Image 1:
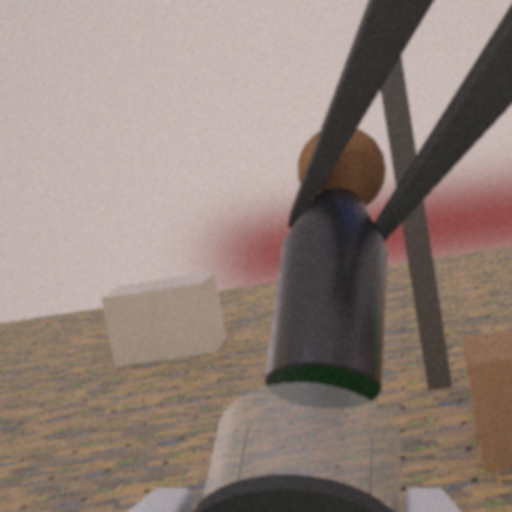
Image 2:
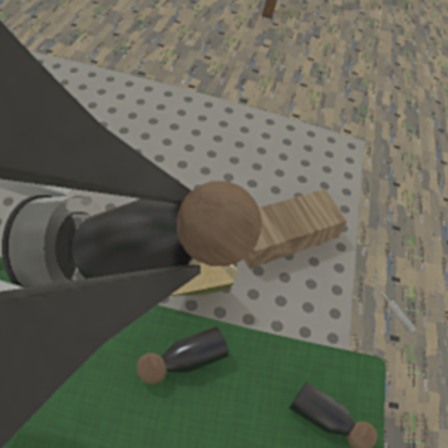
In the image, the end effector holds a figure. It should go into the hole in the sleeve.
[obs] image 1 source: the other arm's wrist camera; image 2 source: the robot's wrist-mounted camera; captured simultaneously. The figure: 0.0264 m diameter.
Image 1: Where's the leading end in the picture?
(323, 388)
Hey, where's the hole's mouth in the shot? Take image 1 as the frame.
(309, 441)
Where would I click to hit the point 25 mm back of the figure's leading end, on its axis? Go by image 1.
(331, 290)
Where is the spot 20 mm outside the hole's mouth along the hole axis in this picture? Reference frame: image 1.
(317, 368)
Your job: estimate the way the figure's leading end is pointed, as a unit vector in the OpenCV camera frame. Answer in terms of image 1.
[-0.06, 0.82, -0.57]
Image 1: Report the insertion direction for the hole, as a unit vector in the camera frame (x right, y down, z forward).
[-0.05, 0.62, -0.79]
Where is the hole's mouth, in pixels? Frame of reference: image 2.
(80, 247)
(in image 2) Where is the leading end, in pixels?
(102, 250)
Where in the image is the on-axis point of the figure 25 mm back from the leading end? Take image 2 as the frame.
(142, 241)
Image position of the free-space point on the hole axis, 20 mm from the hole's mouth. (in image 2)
(118, 247)
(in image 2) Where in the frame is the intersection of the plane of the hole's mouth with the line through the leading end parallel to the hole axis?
(77, 250)
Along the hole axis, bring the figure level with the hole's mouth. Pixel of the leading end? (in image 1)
(317, 439)
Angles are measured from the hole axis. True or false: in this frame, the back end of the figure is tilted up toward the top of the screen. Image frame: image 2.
True
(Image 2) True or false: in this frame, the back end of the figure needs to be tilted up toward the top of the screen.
False
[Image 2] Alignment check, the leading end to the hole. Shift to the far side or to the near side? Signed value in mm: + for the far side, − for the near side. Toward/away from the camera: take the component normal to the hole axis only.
1.8
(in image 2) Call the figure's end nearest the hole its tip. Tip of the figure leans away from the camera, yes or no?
Yes
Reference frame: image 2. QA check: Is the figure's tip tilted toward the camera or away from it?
The tip is tilted 16° away from the camera.
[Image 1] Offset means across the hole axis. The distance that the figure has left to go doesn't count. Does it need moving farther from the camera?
Yes.
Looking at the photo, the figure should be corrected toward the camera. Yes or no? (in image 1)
No
